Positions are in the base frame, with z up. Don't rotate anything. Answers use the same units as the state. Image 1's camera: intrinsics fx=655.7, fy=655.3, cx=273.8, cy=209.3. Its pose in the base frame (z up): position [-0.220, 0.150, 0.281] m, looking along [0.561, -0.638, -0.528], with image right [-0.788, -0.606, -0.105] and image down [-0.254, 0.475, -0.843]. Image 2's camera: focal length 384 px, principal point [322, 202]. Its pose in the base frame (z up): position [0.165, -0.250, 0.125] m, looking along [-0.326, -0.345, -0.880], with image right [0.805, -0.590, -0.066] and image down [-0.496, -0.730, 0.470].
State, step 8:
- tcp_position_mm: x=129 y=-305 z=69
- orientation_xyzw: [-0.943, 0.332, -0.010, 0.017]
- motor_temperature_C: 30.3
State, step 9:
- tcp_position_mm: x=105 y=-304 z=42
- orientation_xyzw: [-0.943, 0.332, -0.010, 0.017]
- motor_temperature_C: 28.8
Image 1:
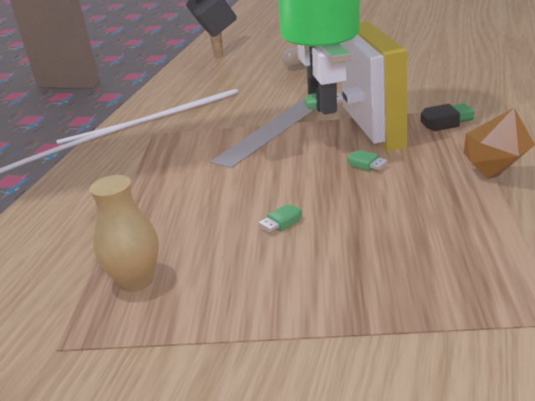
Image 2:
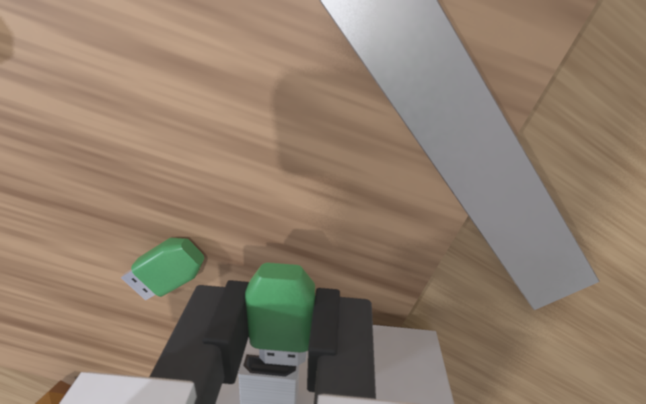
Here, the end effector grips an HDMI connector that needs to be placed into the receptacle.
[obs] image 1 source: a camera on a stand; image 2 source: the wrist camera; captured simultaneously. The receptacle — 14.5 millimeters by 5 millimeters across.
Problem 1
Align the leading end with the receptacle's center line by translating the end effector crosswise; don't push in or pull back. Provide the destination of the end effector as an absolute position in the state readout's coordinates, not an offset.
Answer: x=102 y=-302 z=43

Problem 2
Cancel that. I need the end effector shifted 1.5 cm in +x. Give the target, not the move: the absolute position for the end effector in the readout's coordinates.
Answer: x=120 y=-304 z=42
